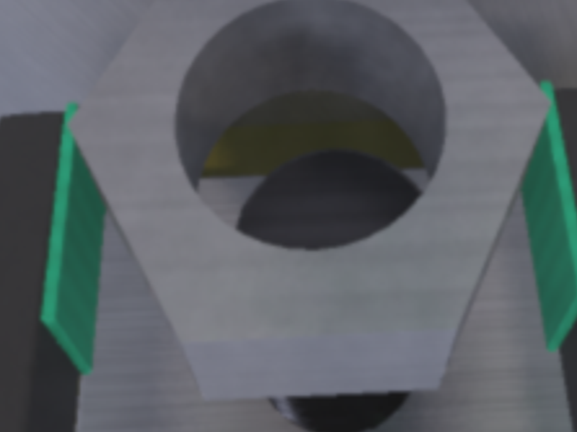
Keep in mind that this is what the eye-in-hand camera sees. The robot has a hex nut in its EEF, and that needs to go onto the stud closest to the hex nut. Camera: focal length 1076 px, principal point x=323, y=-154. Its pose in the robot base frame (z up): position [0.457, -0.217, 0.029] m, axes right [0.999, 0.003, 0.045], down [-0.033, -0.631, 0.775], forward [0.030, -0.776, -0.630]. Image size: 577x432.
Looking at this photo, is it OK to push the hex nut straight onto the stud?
No. Move the hex nut 2 mm to the right and 3 mm toward the viewer. Then push it straight on.
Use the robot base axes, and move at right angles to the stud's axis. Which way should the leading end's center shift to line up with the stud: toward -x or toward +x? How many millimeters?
2 mm +x
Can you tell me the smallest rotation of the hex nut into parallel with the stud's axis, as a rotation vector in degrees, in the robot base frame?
[0, 0, 0]
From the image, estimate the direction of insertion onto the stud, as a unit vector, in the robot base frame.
[0.01, -1.00, 0.00]
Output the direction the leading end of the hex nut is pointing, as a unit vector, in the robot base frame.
[0.01, -1.00, 0.00]
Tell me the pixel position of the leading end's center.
x=313, y=197
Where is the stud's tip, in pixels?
x=337, y=247
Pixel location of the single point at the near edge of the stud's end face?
x=340, y=354
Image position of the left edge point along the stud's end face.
x=237, y=249
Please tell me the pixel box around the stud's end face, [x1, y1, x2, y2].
[238, 151, 438, 354]
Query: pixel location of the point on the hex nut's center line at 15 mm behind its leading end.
x=311, y=137
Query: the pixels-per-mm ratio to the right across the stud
9.2
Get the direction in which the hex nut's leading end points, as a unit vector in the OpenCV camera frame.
[0.01, 0.63, 0.78]
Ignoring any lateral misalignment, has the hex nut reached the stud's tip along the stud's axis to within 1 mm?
No
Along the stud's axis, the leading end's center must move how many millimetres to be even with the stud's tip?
6 mm
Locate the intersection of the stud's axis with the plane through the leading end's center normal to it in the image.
x=337, y=228
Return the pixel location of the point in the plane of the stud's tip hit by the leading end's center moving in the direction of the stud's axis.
x=314, y=216
